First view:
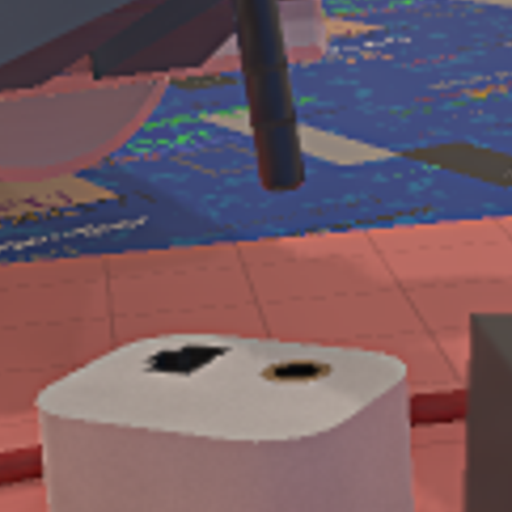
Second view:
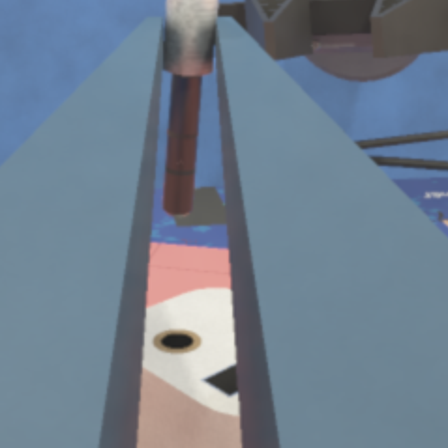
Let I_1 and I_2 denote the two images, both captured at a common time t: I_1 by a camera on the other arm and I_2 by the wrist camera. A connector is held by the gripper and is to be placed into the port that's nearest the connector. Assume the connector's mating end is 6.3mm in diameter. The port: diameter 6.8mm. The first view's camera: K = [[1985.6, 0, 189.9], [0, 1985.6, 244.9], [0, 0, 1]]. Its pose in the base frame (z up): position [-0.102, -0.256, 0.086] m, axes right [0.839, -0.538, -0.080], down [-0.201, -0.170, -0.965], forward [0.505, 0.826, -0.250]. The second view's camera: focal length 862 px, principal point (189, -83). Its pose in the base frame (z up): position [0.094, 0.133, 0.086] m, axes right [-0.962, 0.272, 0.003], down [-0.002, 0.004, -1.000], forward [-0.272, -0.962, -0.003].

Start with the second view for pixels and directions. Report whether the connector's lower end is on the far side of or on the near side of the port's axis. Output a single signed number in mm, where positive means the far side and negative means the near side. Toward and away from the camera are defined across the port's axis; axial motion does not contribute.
0.0
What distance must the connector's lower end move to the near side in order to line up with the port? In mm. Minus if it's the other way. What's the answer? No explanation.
0.0
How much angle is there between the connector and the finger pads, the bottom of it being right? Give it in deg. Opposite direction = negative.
-4
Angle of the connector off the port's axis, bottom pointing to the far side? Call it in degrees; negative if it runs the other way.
4
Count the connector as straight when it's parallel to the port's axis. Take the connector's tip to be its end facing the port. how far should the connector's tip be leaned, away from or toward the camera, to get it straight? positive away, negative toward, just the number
-4°
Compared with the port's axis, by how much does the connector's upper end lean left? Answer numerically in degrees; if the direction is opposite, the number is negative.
-4
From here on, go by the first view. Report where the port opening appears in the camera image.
(296, 371)
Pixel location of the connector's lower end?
(284, 188)
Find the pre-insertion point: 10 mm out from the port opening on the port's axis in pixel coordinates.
(291, 303)
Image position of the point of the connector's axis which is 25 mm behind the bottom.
(255, 8)
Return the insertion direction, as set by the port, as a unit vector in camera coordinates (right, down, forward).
[0.08, 0.96, 0.25]
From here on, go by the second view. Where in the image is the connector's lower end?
(177, 212)
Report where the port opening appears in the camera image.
(177, 341)
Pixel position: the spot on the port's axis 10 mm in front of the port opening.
(177, 292)
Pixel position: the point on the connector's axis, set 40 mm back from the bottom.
(191, 20)
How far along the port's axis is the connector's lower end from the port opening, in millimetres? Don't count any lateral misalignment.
26.4 mm
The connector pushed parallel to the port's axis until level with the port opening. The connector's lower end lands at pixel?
(176, 341)
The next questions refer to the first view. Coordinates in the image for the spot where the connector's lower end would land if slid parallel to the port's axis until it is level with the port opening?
(297, 371)
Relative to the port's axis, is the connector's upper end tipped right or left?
left
